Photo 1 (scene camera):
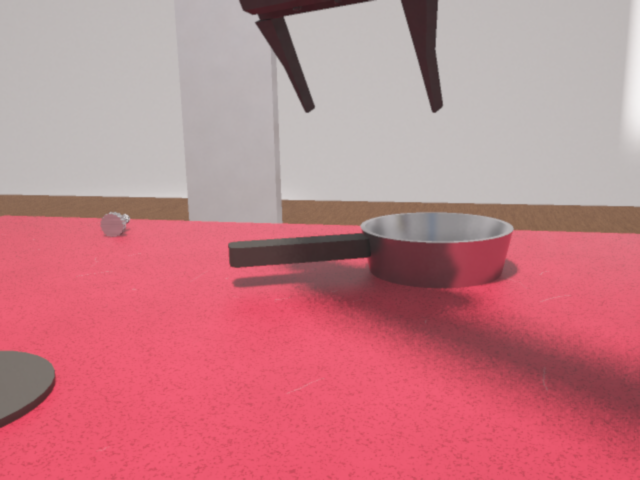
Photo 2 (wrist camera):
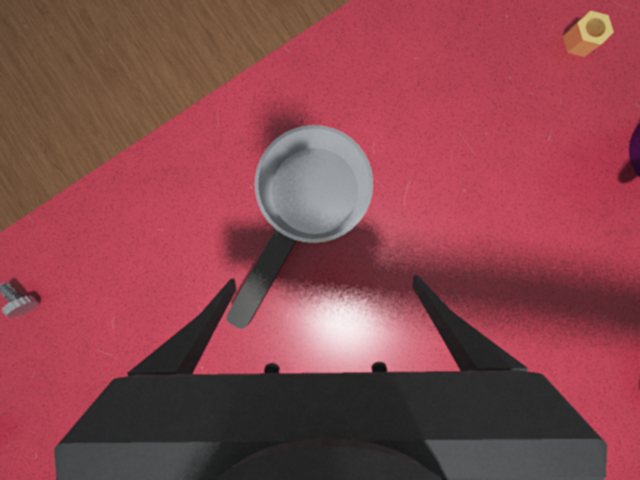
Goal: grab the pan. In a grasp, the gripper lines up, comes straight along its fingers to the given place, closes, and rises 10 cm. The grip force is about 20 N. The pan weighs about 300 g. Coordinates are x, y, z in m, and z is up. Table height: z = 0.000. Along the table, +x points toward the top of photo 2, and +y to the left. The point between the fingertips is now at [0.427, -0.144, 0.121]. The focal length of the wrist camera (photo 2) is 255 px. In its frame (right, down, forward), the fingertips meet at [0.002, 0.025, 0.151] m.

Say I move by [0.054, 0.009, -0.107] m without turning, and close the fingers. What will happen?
It's held firmly, and lifts cleanly.
